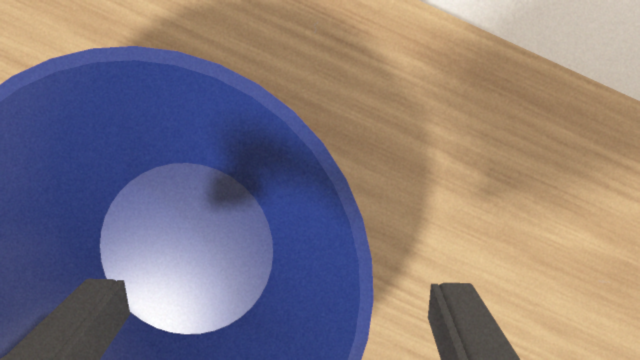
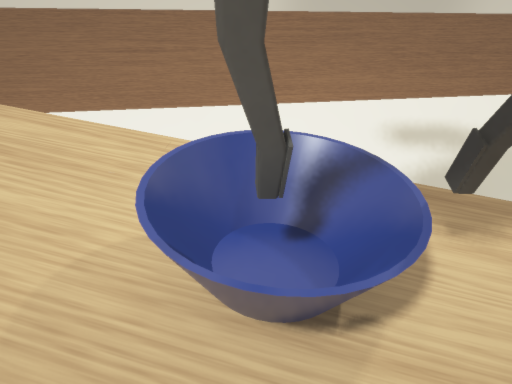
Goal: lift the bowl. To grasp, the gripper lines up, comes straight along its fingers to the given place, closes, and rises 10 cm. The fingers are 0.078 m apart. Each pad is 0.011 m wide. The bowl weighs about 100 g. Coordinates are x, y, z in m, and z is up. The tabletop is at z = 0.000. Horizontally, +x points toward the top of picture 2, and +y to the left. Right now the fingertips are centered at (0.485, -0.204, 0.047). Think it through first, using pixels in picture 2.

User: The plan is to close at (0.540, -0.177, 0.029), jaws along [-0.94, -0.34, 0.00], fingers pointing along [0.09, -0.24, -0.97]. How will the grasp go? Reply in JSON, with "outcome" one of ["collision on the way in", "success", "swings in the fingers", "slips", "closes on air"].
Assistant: Open fingertips: (268, 130) and (324, 195)
Their height above the table: 0.029 m
Way in: clear.
The fingers overlap it by 0.017 m from their tips.
Width at the pads: 0.020 m
Once gripped, the pads press on it about 20° from head-on.
Weight: about 100 g
Center of mass: (278, 236)
That's more twist than the pads can resist.
Answer: {"outcome": "swings in the fingers"}
